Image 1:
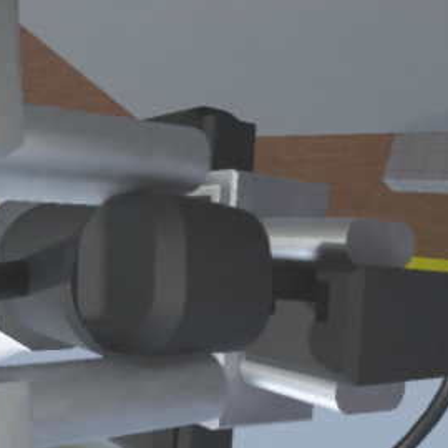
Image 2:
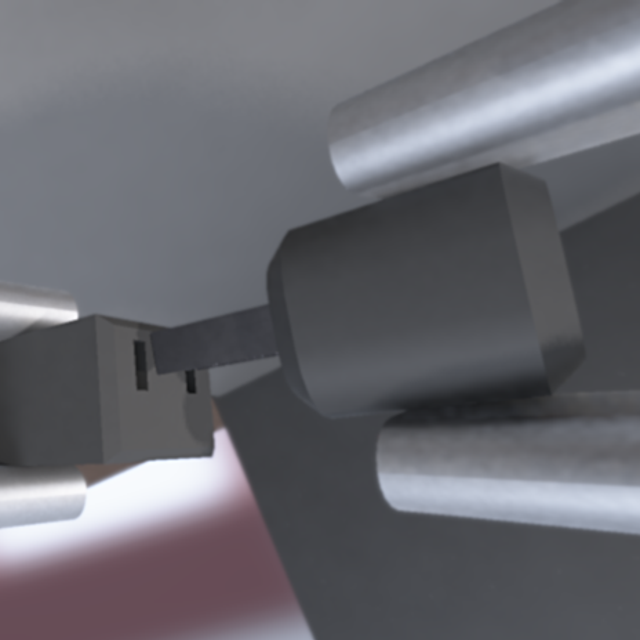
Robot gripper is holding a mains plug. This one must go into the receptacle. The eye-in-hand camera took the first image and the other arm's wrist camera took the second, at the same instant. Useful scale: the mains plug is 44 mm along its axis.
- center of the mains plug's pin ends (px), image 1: (285, 286)
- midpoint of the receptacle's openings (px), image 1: (295, 298)
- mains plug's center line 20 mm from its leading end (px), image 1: (219, 280)
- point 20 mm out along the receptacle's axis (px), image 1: (221, 295)
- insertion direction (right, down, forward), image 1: [0.77, 0.08, 0.64]
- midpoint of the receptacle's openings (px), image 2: (166, 368)
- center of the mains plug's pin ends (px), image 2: (175, 352)
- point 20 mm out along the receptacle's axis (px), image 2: (292, 346)
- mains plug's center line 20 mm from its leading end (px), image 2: (312, 324)
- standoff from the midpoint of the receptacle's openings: 2 mm
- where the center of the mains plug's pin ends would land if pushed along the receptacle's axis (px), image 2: (163, 355)
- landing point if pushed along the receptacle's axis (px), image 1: (293, 287)
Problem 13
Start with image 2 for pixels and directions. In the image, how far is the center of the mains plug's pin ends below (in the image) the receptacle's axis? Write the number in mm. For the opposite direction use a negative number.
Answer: -2
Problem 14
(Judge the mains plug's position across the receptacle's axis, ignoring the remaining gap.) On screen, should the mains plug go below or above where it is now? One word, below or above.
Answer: below
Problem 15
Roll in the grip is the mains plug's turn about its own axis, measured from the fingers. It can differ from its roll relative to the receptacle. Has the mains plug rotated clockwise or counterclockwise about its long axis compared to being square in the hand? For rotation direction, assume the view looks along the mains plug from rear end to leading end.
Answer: clockwise
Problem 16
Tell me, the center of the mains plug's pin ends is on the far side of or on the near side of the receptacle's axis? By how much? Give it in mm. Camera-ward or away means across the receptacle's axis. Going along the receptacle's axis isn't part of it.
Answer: 0 mm
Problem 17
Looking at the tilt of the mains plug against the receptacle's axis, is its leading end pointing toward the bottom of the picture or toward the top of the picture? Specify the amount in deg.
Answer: 1° down
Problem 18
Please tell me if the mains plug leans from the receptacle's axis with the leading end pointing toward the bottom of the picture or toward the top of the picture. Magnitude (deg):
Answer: 1° down
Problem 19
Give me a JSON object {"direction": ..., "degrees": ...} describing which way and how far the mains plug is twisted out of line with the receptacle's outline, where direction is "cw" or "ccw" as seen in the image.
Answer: {"direction": "ccw", "degrees": 8}
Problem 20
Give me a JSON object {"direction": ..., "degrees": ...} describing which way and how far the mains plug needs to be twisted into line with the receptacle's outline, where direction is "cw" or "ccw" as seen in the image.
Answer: {"direction": "cw", "degrees": 8}
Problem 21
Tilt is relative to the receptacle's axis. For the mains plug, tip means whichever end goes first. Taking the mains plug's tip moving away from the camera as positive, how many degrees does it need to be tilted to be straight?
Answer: 7°
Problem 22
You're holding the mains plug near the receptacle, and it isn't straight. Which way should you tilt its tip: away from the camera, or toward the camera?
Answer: away
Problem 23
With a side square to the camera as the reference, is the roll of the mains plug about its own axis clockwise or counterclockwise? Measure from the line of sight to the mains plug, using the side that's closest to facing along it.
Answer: clockwise
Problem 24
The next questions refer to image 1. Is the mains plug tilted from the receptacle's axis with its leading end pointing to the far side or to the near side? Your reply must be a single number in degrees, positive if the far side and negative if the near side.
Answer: +7
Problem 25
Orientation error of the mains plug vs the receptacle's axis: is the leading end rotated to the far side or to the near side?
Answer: far side
